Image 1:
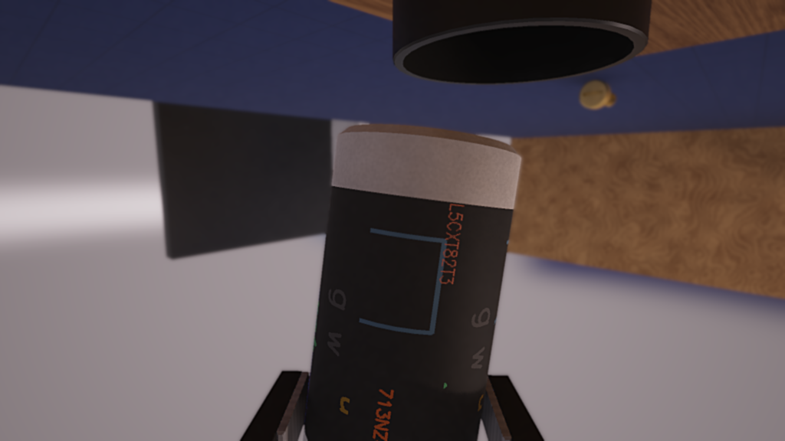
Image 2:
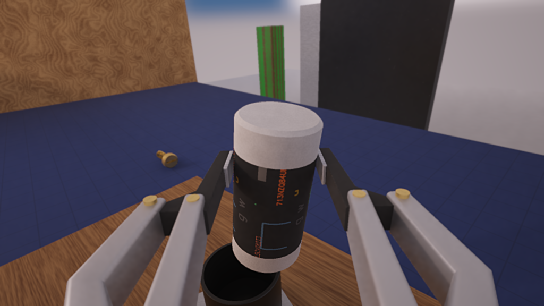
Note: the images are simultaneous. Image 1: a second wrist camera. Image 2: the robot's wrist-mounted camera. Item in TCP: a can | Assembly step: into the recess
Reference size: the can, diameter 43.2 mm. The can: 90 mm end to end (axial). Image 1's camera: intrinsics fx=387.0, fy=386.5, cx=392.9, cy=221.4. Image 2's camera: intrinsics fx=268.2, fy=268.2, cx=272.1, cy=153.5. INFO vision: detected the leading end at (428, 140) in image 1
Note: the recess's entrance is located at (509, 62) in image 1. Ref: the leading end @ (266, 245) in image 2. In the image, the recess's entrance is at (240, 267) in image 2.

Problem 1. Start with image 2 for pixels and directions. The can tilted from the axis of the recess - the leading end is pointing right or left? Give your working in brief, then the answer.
Leading end at (266, 245)
50 mm back along its center line: (272, 181)
If it were straight, that would be at (261, 178)
The difference has a component of 10.2 px right
At about 1.77 px/mm, that's 10.2 / 1.77 = 5.8 mm
Its back end leans asin(5.8 / 50) = 7° that way, so its leading end points left
Answer: Left
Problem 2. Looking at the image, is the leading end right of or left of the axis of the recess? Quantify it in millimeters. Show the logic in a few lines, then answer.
Leading end at (266, 245), recess at (240, 267)
Gap along the axis ≈ 17.6 mm
Pushed straight in, it lands at (267, 265)
Its miss has a component of 27.1 px right
Scale that way ≈ 1.5 px/mm
Offset = 27.1 / 1.5 = 18.1 mm
Answer: 18.1 mm right
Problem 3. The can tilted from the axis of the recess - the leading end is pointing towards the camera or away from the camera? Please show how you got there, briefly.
If it were straight, the can would be seen about 47° from end-on
It's seen about 43° from end-on
Its back end leans 47 - 43 = 4° towards the camera, so its leading end points away from the camera
Answer: Away
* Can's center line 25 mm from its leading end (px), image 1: (414, 243)
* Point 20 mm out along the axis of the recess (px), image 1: (505, 151)
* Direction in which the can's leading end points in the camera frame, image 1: [0.13, -0.99, -0.09]
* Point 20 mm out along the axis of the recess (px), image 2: (237, 245)
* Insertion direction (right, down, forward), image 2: [0.04, 0.91, 0.42]
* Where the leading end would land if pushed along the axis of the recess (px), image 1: (429, 63)
